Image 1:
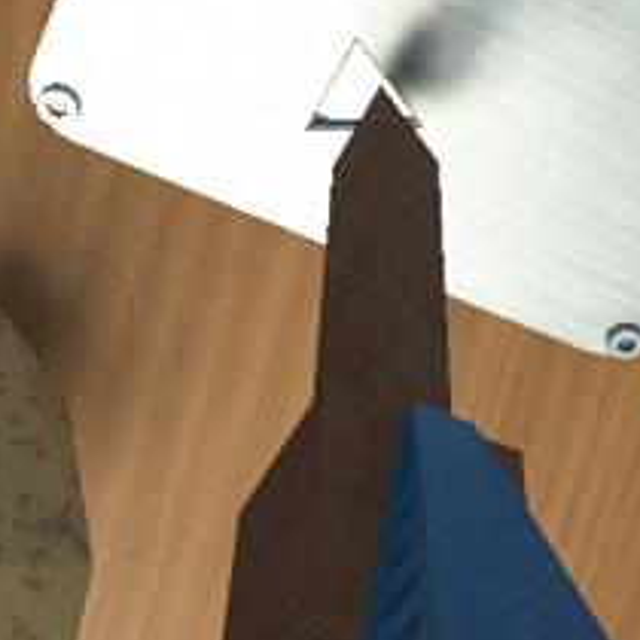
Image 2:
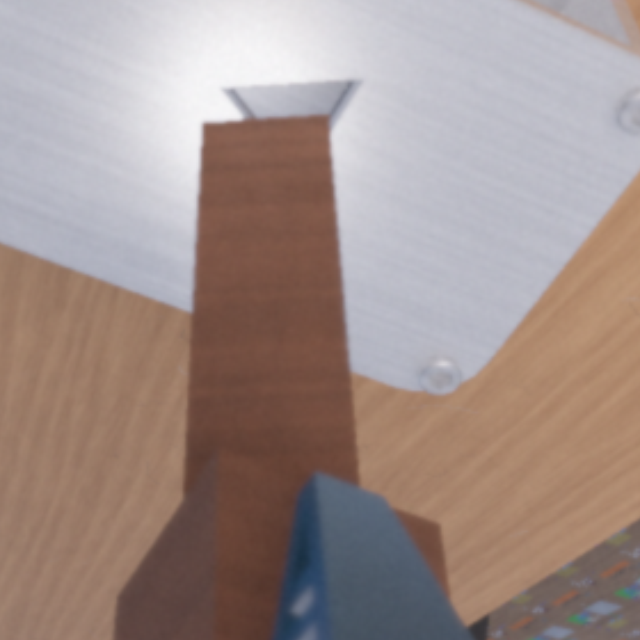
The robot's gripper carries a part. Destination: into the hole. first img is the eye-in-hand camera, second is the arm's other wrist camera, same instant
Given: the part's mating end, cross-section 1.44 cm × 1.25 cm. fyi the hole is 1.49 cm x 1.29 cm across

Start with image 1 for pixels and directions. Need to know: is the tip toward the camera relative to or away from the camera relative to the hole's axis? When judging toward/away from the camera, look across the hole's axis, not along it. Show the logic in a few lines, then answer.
Image 1: tip at (384, 137), hole at (361, 99)
Image 2: tip at (267, 148), hole at (293, 118)
Let g be the gap along the axis, d the offset away from image 1's camera, and s the offset to the right in image 1
s ≈ 3.3 mm
In image 1 it looks 4.7 mm out along the axis: 0.52 g + 0.85 d - 0.02 s = 4.7
In image 2 it looks 3.1 mm out along the axis: 0.54 g - 0.84 d - 0.09 s = 3.1
Solving: g = 7.7 mm, d = 0.9 mm
Final answer: Away
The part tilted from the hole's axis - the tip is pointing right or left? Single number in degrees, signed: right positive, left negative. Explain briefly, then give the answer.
Tip at (384, 137)
50 mm back along its center line: (378, 409)
If it were straight, that would be at (373, 413)
The difference has a component of 4.7 px right
At about 10.13 px/mm, that's 4.7 / 10.13 = 0.5 mm
Its rear end leans asin(0.5 / 50) = 1° that way, so its tip points left
Final answer: -1
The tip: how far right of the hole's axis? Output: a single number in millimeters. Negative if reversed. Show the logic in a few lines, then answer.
Tip at (384, 137), hole at (361, 99)
Gap along the axis ≈ 7.8 mm
Pushed straight in, it lands at (385, 106)
Its miss has a component of 24.4 px right
Scale that way ≈ 7.36 px/mm
Offset = 24.4 / 7.36 = 3.3 mm
Final answer: 3.3
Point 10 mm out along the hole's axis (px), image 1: (358, 140)
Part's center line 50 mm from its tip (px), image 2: (273, 474)
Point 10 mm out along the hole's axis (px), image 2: (296, 166)
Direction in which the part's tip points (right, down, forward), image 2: [-0.01, -0.61, 0.79]
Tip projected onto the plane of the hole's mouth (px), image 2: (265, 111)
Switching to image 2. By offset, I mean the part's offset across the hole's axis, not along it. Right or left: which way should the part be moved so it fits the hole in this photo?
right
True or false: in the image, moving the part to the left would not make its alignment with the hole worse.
False
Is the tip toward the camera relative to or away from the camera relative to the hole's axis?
Toward
